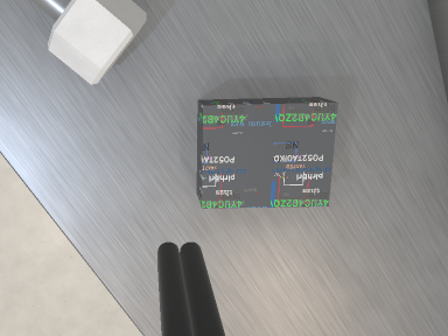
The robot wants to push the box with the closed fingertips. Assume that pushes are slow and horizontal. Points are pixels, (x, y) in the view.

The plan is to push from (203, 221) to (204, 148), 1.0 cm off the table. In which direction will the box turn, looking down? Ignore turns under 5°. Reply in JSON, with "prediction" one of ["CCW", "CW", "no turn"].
{"prediction": "CW"}
